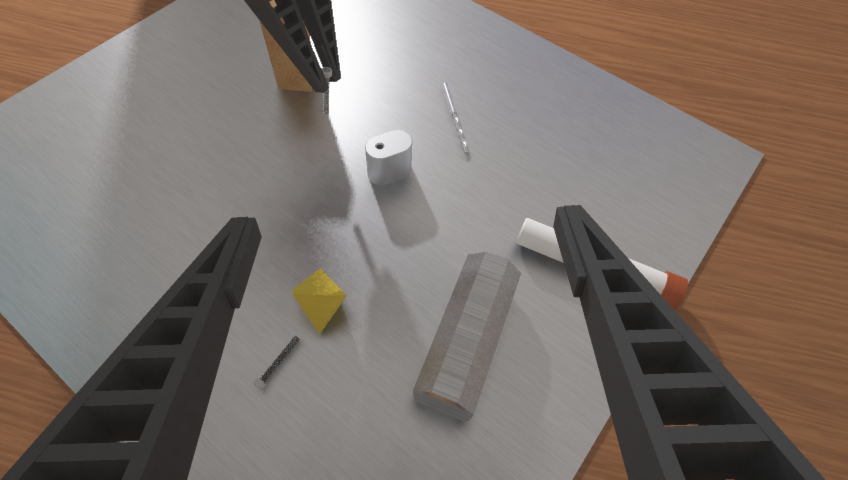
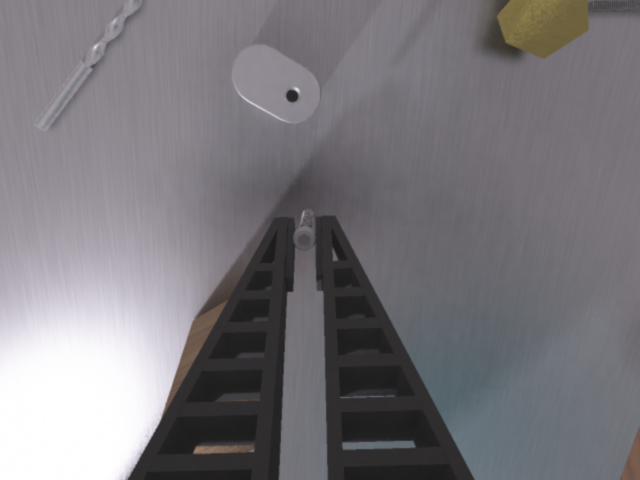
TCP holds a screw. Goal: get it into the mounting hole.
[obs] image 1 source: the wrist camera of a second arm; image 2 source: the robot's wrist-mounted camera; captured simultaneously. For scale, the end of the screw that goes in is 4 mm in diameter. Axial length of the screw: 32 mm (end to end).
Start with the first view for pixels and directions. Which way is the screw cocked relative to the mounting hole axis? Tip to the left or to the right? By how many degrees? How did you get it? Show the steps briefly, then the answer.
Tip at [326, 112]
30 mm back along its center line: [326, 73]
If it were straight, that would be at [319, 75]
The difference has a component of 6.6 px to the right
At about 1.77 px/mm, that's 6.6 / 1.77 = 3.7 mm
Its tail end leans asin(3.7 / 30) = 7° that way, so its tip points to the left
So: 7° left

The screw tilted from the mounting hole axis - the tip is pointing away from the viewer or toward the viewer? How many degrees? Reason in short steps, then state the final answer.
Tip at [326, 112]
30 mm back along its center line: [326, 73]
If it were straight, that would be at [319, 75]
The difference has a component of 1.9 px away from the viewer
At about 1.24 px/mm, that's 1.9 / 1.24 = 1.5 mm
Its tail end leans asin(1.5 / 30) = 3° that way, so its tip points toward the viewer
So: 3° toward

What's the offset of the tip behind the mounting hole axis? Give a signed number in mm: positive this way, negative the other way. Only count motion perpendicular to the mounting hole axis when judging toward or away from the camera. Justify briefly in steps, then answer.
Tip at [326, 112], mounting hole at [379, 146]
Gap along the axis ≈ 8.3 mm
Pushed straight in, it lands at [328, 121]
Its miss has a component of 28.8 px away from the viewer
Scale that way ≈ 1.22 px/mm
Offset = 28.8 / 1.22 = 23.6 mm
So: 23.6
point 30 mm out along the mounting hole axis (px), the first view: [377, 111]
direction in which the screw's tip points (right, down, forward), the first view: [-0.15, 0.55, 0.82]
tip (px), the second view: [308, 214]
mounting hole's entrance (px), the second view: [292, 95]
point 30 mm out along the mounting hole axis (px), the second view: [299, 96]
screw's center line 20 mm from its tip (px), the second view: [306, 228]
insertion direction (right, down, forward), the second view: [-0.12, -0.32, 0.94]
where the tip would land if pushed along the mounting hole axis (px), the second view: [305, 208]

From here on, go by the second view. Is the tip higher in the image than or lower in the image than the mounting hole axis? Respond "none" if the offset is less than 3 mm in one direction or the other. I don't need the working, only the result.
lower

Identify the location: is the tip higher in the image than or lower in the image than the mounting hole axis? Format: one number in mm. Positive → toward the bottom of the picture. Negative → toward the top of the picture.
38.1
